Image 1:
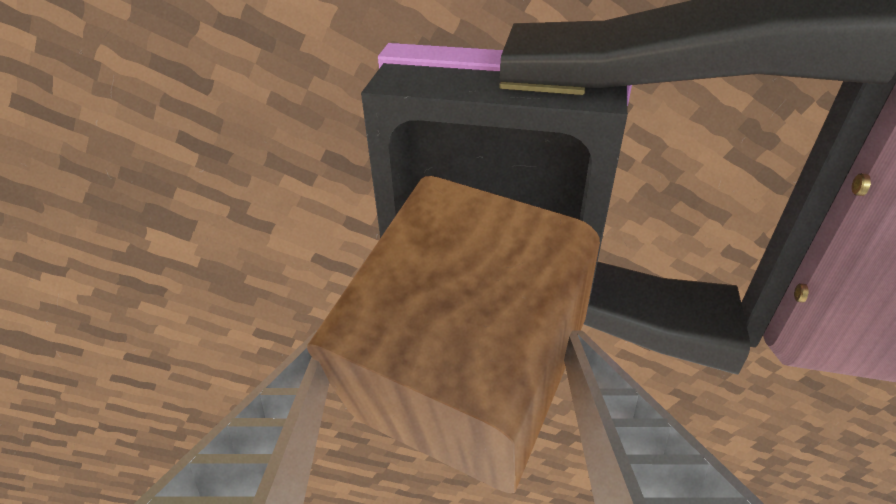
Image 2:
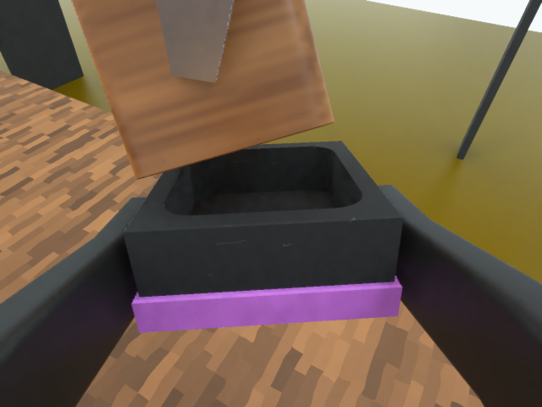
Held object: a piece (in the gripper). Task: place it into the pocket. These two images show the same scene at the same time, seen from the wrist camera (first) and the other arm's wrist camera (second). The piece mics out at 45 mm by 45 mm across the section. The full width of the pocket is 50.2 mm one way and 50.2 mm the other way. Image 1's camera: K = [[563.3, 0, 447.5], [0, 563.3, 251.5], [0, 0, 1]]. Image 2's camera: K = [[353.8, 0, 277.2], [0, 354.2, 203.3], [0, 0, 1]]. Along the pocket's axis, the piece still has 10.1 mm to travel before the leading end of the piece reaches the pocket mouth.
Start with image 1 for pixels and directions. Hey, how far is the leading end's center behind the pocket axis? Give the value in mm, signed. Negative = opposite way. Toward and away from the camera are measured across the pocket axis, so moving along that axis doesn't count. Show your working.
Image 1: leading end at (505, 255), pocket at (485, 211)
Image 2: leading end at (241, 148), pocket at (262, 173)
Let g be the gap along the axis, d the offset away from image 1's camera, and s the offset to the right in image 1
s ≈ 7.9 mm
In image 1 it looks 9.1 mm out along the axis: 0.62 g + 0.79 d - 0.03 s = 9.1
In image 2 it looks 6.9 mm out along the axis: 0.93 g + 0.06 d - 0.35 s = 6.9
Solving: g = 10.1 mm, d = 3.9 mm
Answer: 3.9

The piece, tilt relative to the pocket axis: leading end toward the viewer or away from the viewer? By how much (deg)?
16° toward

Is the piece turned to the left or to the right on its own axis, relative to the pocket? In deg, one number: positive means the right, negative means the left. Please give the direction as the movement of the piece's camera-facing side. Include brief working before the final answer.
Across its leading end, its midline runs from (428, 229) to (592, 284)
Matched to the pocket, that would run from (428, 229) to (592, 284)
So it's rolled about 0°
Answer: 0

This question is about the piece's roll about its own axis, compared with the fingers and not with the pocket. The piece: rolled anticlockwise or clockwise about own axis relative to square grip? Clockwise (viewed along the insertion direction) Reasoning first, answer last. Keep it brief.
Across its leading end, its midline runs from (428, 229) to (592, 284)
Square in the fingers, that would run from (427, 223) to (590, 289)
So it's rolled about 6° anticlockwise
Answer: anticlockwise

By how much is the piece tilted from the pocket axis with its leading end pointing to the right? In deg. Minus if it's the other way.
12

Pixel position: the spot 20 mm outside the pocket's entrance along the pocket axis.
(471, 261)

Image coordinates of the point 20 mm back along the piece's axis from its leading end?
(472, 318)

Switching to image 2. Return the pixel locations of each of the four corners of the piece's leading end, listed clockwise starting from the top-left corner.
(127, 182), (182, 164), (313, 126), (339, 121)

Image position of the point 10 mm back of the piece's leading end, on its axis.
(230, 110)

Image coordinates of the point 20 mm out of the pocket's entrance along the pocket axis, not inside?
(259, 104)

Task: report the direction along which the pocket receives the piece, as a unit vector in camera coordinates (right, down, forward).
[0.03, 0.90, 0.44]

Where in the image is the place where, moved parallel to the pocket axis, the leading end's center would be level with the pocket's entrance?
(244, 183)

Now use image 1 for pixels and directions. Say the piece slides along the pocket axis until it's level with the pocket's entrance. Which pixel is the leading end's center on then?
(511, 230)

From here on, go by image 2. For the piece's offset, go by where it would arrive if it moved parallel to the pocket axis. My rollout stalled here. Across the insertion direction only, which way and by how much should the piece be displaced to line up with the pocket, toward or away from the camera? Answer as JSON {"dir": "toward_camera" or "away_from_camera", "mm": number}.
{"dir": "away_from_camera", "mm": 7.0}

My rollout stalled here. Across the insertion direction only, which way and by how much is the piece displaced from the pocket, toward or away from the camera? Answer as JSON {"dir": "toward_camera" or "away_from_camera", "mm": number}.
{"dir": "toward_camera", "mm": 7.0}
